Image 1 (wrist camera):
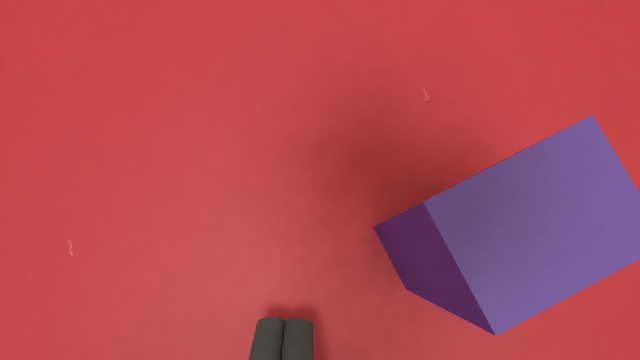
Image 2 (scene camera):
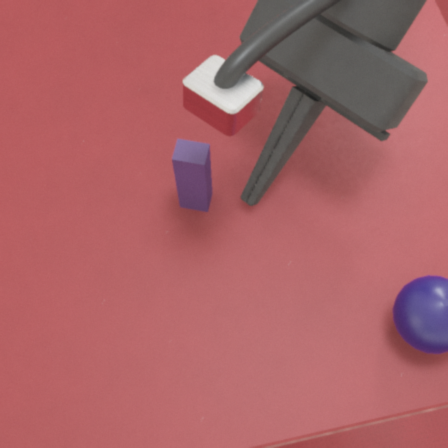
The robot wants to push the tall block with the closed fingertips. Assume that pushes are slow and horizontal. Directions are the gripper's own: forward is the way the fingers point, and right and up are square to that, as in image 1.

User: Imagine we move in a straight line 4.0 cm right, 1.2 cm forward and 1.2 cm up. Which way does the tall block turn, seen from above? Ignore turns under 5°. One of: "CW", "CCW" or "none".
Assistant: CCW

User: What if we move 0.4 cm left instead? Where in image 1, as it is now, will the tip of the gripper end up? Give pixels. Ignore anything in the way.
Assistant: (271, 329)
